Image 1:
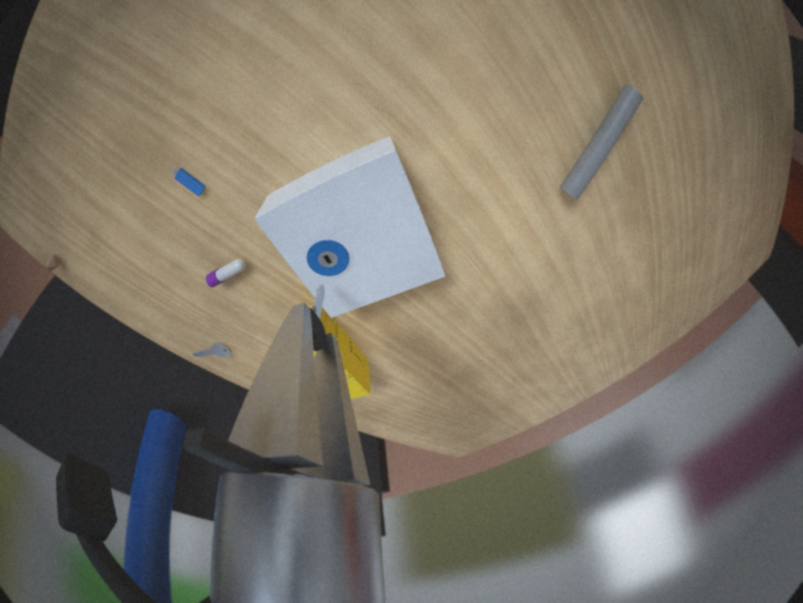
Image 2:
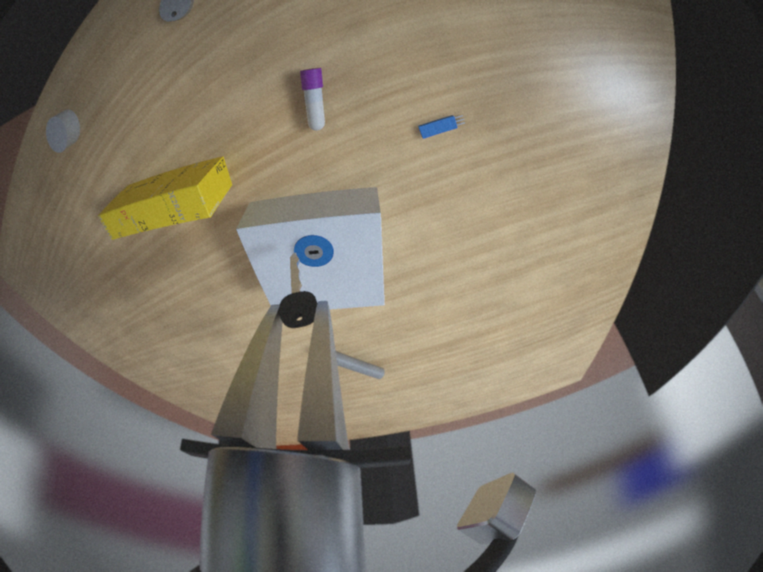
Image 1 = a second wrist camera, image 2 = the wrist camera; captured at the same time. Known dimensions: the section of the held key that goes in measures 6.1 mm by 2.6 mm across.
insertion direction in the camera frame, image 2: [-0.07, -0.74, 0.67]
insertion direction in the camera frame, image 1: [-0.11, -0.70, 0.71]
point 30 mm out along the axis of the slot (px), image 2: [309, 285]
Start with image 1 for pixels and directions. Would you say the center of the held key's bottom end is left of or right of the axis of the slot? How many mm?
2.0 mm left
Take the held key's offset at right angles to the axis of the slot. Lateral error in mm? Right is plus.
-2.0 mm
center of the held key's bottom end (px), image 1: [321, 286]
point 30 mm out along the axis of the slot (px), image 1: [323, 292]
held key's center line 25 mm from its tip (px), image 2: [296, 284]
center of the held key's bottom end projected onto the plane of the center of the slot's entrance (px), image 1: [322, 274]
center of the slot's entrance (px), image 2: [313, 252]
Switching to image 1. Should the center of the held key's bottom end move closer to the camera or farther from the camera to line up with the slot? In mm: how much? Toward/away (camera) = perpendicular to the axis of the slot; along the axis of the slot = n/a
12.6 mm closer
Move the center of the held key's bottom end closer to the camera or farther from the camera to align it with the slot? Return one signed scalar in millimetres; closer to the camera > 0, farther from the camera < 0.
12.6
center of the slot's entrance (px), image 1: [327, 259]
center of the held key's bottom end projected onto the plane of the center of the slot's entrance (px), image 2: [297, 243]
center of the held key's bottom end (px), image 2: [295, 254]
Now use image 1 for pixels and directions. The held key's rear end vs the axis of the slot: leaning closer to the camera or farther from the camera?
closer
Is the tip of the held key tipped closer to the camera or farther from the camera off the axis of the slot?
farther
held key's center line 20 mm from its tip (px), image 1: [317, 304]
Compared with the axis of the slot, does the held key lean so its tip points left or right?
right
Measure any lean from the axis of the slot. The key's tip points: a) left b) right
b
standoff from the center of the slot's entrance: 11.0 mm
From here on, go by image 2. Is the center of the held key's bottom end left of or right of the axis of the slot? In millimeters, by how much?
11.6 mm left
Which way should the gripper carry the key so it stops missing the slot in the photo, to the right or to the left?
It should carry it to the right.
